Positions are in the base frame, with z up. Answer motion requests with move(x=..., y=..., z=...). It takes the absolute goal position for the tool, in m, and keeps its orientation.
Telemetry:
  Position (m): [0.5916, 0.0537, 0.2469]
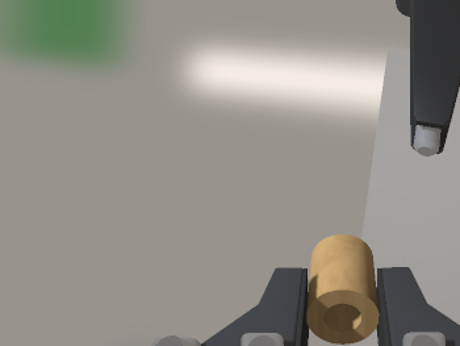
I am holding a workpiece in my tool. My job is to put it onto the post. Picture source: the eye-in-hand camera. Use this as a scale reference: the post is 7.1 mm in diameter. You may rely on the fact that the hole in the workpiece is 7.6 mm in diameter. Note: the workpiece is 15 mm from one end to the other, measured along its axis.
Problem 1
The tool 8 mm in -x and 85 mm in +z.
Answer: move(x=0.5836, y=0.0537, z=0.3319)
